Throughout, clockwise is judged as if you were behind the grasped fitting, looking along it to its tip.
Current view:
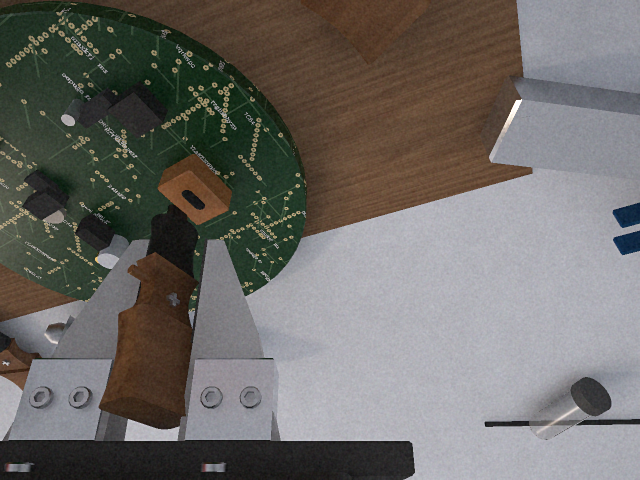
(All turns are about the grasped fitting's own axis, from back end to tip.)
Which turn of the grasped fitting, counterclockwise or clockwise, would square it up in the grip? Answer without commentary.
Clockwise
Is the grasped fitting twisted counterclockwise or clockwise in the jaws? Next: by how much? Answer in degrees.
Counterclockwise, 30 degrees
